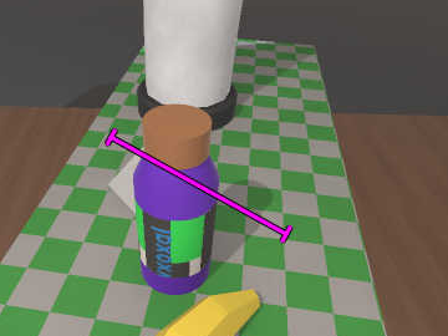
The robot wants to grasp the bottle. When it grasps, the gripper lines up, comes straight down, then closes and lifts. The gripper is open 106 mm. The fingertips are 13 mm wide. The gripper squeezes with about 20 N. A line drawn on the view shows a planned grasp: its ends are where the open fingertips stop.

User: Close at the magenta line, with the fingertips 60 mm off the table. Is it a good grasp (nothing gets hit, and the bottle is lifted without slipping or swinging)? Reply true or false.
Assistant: true
